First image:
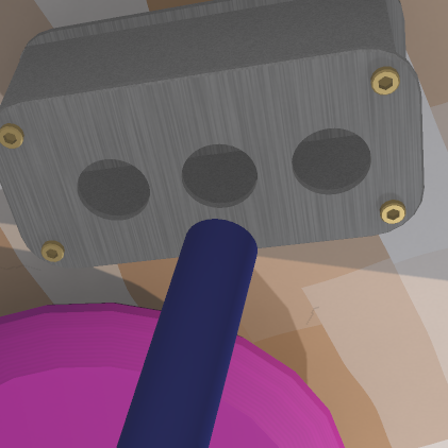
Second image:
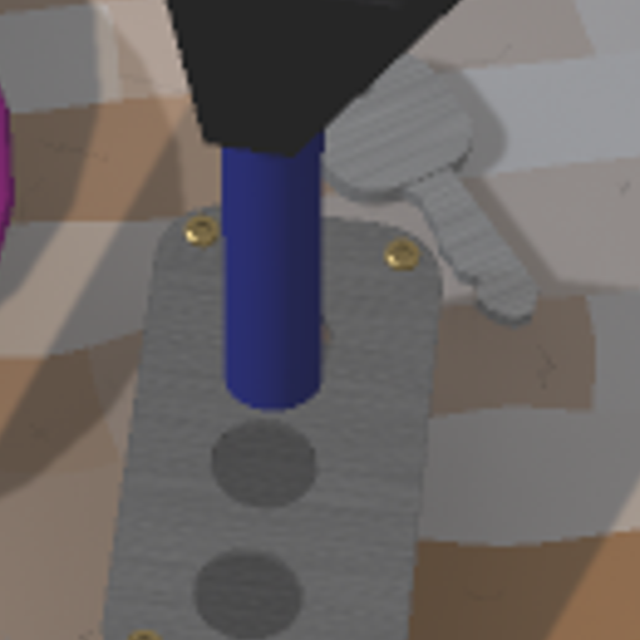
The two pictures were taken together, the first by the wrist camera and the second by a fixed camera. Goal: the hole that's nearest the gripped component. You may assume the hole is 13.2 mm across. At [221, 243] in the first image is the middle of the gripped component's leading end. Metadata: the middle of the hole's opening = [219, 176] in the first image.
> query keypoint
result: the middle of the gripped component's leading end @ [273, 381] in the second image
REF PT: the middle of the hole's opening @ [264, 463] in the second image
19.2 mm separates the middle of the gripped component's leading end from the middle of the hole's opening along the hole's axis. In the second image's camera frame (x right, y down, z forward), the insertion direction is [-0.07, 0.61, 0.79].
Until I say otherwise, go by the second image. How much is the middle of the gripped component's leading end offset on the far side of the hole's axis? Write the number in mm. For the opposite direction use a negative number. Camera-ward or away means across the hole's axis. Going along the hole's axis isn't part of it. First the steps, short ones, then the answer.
The second image: leading end at [273, 381], hole at [264, 463]
The first image: leading end at [221, 243], hole at [219, 176]
Let g be the gap along the axis, d the offset away from the second image's camera, and s the offset to the right in the second image
s ≈ 0.0 mm
In the second image it looks 9.9 mm out along the axis: 0.57 g + 0.82 d = 9.9
In the first image it looks 1.3 mm across the axis (right is positive): -0.97 d - 0.25 s = 1.3
Solving: g = 19.3 mm, d = -1.3 mm
Answer: -1.3

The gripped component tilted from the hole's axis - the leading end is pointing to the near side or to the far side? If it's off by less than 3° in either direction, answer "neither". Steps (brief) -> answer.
If it were straight, the gripped component would be seen about 36° from end-on
It's seen about 46° from end-on
Its tail end leans 46 - 36 = 10° to the far side, so its leading end points to the near side
Answer: near side

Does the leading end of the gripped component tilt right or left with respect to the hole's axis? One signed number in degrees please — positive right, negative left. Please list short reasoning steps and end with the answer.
Leading end at [273, 381]
30 mm back along its center line: [272, 194]
If it were straight, that would be at [290, 228]
The difference has a component of 21.6 px left
At about 8.71 px/mm, that's 21.6 / 8.71 = 2.5 mm
Its tail end leans asin(2.5 / 30) = 5° that way, so its leading end points right
Answer: 5
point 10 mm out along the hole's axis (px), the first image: [216, 210]
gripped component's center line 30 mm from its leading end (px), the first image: [179, 391]
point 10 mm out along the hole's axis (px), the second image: [269, 416]
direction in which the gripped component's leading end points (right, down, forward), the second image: [0.00, 0.74, 0.67]
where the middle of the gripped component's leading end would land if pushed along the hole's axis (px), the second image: [263, 472]
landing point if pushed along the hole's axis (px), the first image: [226, 175]

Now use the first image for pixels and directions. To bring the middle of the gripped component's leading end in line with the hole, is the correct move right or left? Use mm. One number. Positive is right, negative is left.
-1.3

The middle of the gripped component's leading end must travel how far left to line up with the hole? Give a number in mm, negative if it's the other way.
1.3
